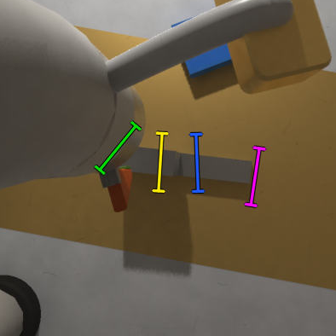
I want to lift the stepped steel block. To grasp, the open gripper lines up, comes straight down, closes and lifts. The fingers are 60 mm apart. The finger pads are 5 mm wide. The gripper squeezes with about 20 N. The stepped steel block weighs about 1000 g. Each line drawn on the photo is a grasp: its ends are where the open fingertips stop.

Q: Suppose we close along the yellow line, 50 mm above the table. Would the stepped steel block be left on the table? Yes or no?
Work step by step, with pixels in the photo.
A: Open fingertips: (158, 190) and (162, 133)
Way in: clear.
The fingers overlap it by 14 mm from their tips.
Width at the pads: 25 mm
Once gripped, the pads press on it head-on.
Weight: about 1000 g
Center of mass: (162, 162), 1 mm horizontally from the middle of where it's gripped
The pads can hold that.
Answer: No
